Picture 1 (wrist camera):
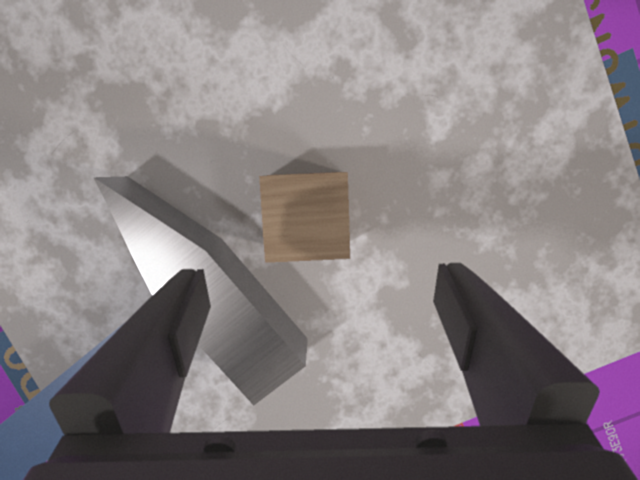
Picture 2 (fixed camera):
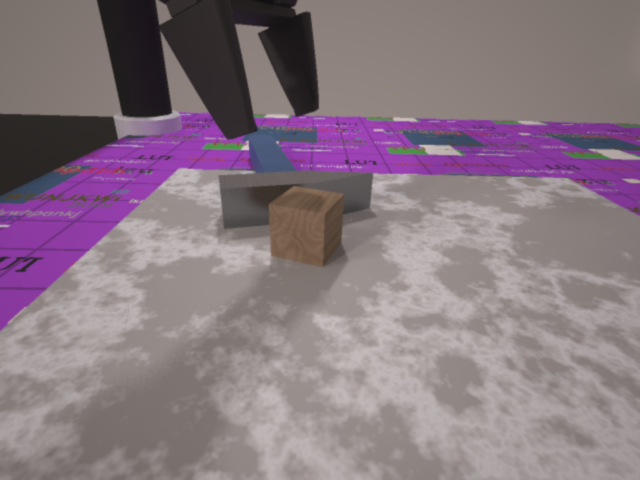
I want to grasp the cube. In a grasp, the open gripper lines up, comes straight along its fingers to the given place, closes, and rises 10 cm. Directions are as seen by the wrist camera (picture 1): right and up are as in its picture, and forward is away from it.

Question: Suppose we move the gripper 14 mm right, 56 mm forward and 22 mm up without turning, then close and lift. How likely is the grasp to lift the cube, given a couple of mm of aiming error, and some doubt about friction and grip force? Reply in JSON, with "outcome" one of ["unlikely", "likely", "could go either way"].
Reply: {"outcome": "unlikely"}

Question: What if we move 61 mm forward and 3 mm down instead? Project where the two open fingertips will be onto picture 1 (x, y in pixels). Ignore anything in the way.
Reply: (245, 278) and (396, 275)

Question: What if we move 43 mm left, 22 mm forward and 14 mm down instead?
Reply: (102, 320) and (294, 316)
